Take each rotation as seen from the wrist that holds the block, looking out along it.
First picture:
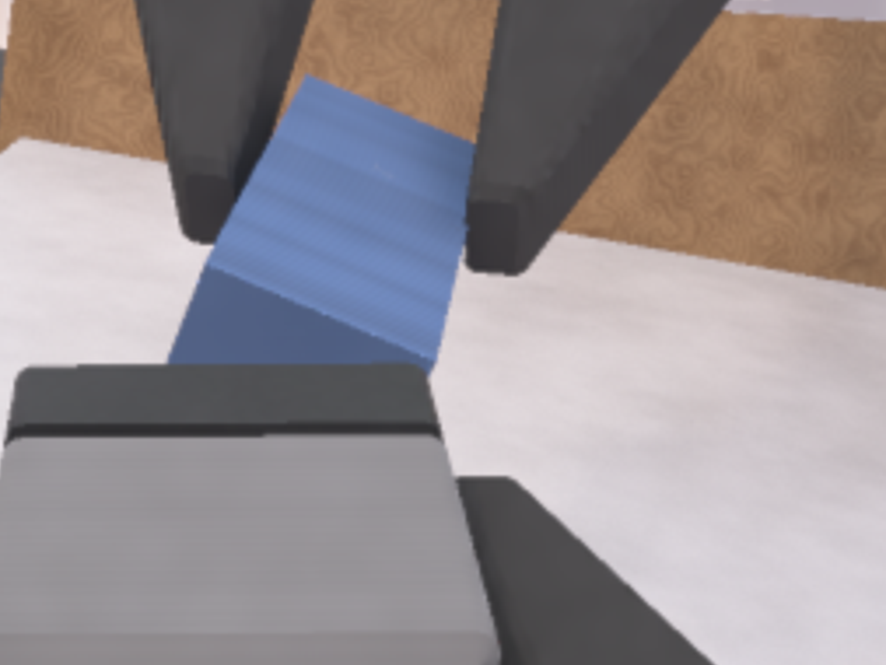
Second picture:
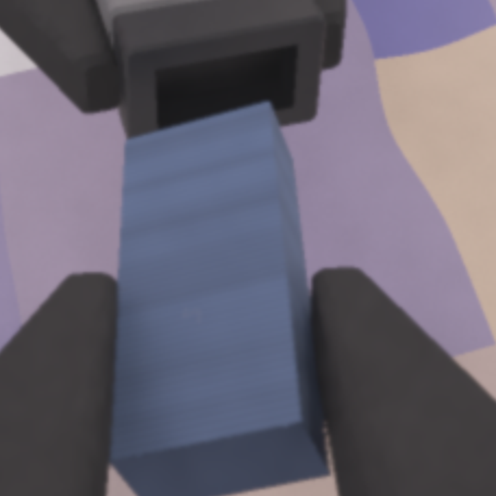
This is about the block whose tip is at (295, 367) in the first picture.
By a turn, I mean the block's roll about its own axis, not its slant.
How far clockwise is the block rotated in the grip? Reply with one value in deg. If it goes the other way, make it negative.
-19
